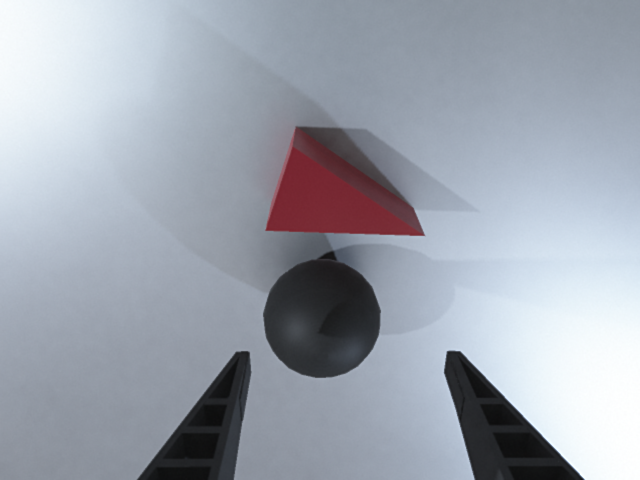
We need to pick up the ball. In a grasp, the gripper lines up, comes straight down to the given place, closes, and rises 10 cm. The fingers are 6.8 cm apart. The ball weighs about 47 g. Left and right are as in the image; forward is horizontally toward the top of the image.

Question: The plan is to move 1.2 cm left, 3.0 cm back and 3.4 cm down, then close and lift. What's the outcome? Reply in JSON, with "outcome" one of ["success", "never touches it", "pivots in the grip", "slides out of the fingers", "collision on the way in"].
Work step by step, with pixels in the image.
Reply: Open fingertips: (236, 362) and (391, 361)
Their height above the table: 4.3 cm
Way in: clear.
The fingers overlap it by 0.9 cm from their tips.
They meet a corner or a slope.
That's too steep for friction to hold.
Answer: {"outcome": "slides out of the fingers"}

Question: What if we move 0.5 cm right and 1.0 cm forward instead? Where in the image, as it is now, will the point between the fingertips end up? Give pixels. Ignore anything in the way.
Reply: (364, 339)
